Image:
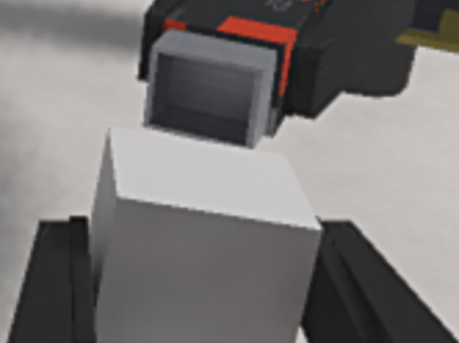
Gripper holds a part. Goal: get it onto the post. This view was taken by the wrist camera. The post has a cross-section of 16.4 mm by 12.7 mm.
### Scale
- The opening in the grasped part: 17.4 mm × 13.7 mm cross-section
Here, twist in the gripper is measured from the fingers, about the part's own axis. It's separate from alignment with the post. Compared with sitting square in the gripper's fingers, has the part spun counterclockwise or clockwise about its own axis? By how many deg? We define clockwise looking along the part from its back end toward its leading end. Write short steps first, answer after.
Across its leading end, its midline runs from (95, 192) to (268, 220)
Square in the fingers, that would run from (93, 205) to (270, 206)
So it's rolled about 10° clockwise
Final answer: 10° clockwise

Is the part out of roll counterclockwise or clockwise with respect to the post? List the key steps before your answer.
Across its leading end, its midline runs from (95, 192) to (268, 220)
Matched to the post, that would run from (94, 198) to (269, 214)
So it's rolled about 4° clockwise
Final answer: clockwise

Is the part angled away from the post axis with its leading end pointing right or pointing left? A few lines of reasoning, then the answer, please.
Leading end at (182, 206)
10 mm back along its center line: (192, 246)
If it were straight, that would be at (156, 243)
The difference has a component of 35.0 px right
At about 9.33 px/mm, that's 35.0 / 9.33 = 3.8 mm
Its back end leans asin(3.8 / 10) = 22° that way, so its leading end points left
Final answer: left

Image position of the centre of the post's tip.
(201, 99)

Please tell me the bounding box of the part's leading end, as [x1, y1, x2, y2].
[82, 124, 283, 285]

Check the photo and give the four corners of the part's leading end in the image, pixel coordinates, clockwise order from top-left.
(108, 124), (283, 153), (254, 285), (82, 257)

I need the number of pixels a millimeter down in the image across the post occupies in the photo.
6.6

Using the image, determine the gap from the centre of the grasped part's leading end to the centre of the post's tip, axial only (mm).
36.8

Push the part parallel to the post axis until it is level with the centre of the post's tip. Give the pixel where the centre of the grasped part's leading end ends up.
(254, 102)
